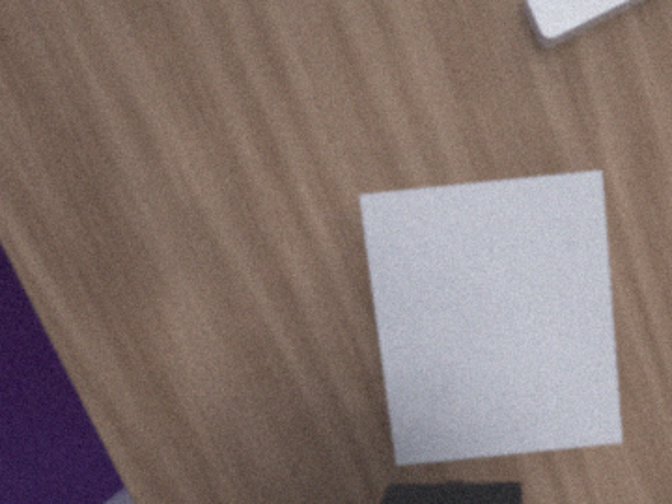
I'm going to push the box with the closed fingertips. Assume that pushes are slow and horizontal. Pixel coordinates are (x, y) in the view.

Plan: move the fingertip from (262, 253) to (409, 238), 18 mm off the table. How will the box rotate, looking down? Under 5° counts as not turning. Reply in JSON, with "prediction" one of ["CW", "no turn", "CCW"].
{"prediction": "CW"}
